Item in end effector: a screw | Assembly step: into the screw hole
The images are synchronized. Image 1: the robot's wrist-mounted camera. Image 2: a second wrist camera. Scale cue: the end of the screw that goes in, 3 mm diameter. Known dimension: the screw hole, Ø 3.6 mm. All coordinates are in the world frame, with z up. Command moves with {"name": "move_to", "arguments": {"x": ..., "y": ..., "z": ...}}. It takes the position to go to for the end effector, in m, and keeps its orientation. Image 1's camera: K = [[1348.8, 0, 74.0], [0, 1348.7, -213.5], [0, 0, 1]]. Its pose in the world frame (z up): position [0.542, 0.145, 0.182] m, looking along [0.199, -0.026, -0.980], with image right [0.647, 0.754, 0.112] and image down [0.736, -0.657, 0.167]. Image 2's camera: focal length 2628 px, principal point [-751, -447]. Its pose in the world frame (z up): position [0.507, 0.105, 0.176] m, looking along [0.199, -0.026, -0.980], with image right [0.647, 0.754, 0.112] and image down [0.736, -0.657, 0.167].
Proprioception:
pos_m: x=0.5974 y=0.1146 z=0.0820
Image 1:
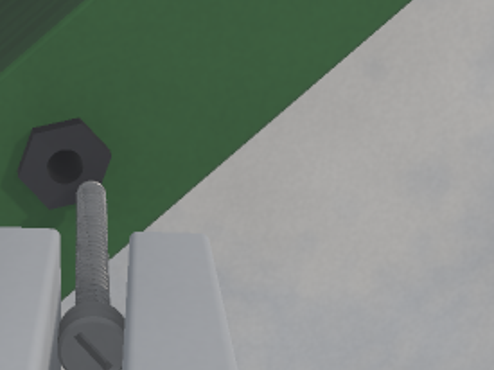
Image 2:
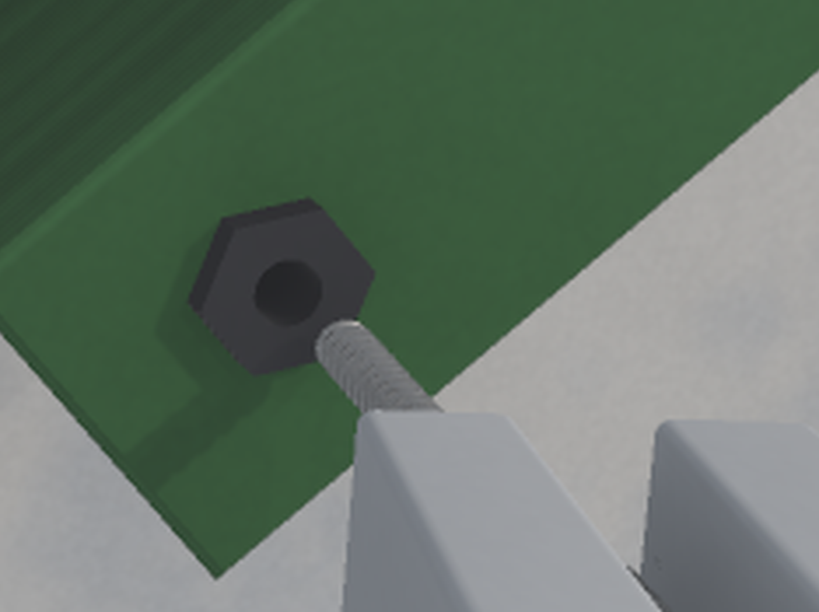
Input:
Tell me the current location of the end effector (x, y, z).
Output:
x=0.5974 y=0.1146 z=0.0820
